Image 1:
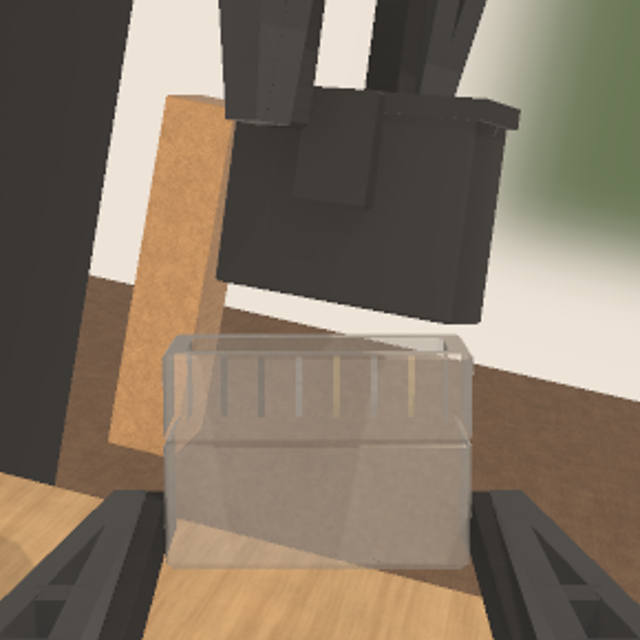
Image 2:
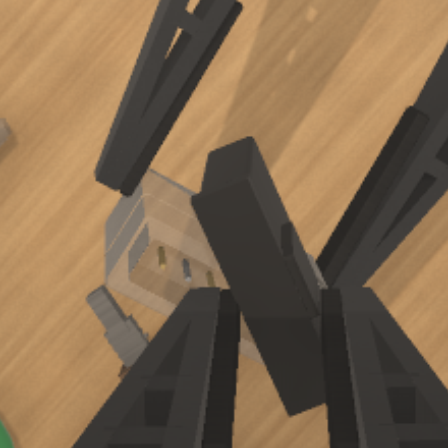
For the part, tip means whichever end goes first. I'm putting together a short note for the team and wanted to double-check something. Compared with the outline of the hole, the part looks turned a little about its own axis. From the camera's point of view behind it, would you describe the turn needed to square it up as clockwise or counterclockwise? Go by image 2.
Counterclockwise

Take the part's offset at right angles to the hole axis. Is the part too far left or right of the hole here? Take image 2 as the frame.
right

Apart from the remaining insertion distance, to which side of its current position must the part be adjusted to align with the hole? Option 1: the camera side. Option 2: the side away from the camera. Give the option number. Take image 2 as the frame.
2

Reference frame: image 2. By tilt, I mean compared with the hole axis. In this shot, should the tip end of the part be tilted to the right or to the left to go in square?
It should be tilted to the left.

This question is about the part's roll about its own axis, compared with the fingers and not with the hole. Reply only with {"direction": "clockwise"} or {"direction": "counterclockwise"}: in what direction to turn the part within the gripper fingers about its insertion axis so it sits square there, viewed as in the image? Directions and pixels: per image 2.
{"direction": "clockwise"}

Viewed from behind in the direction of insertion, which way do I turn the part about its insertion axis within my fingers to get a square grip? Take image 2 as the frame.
Clockwise

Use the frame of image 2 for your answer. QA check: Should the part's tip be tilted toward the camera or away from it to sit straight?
The tip should be tilted 3° toward the camera.

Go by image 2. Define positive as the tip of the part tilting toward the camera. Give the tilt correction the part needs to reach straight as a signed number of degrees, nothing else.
3
